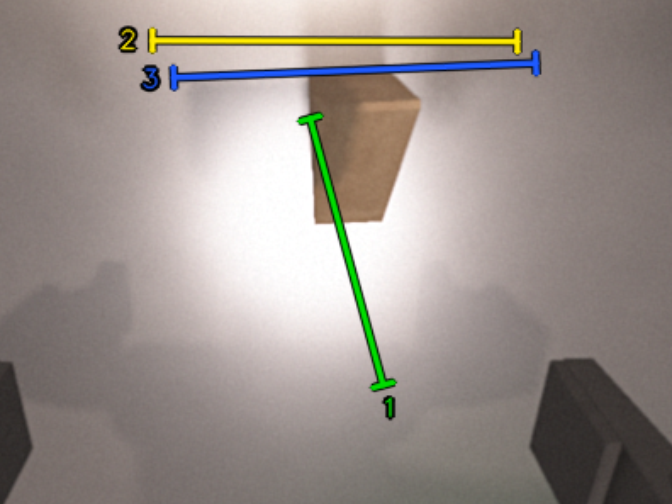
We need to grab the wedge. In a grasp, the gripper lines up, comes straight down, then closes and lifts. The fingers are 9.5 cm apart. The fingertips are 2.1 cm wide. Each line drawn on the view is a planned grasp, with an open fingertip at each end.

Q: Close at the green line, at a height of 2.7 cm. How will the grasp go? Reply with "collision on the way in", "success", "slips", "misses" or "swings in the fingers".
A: collision on the way in
